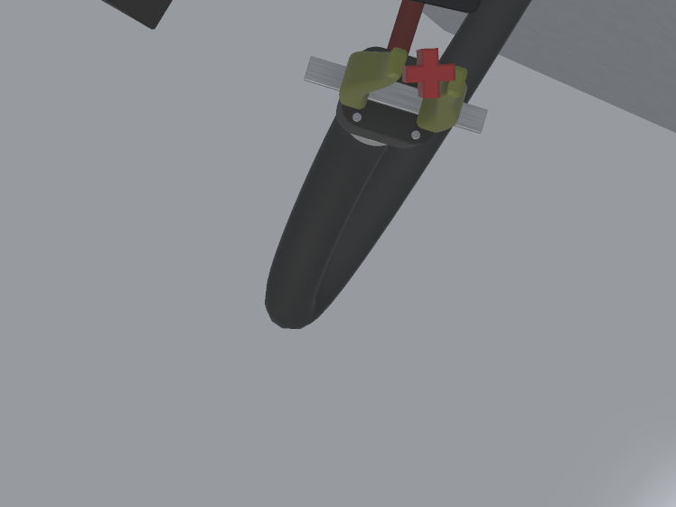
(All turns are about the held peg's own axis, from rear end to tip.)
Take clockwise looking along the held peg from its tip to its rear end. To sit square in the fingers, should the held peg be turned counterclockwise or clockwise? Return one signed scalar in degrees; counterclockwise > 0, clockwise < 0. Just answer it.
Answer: -19.2
